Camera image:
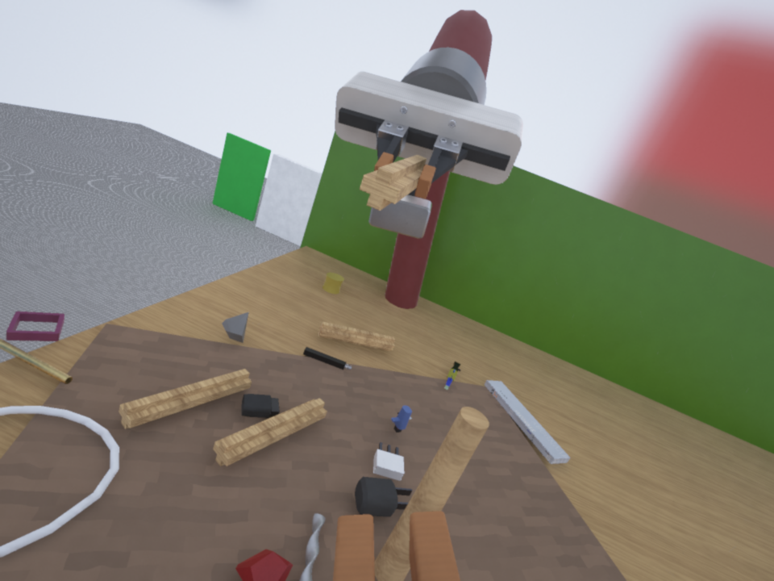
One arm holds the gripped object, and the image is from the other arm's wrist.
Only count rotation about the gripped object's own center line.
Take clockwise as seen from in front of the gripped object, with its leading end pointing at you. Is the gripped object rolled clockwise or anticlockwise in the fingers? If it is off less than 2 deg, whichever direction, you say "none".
Clockwise

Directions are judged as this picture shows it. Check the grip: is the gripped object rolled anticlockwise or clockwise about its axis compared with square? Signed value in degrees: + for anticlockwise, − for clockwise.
-5
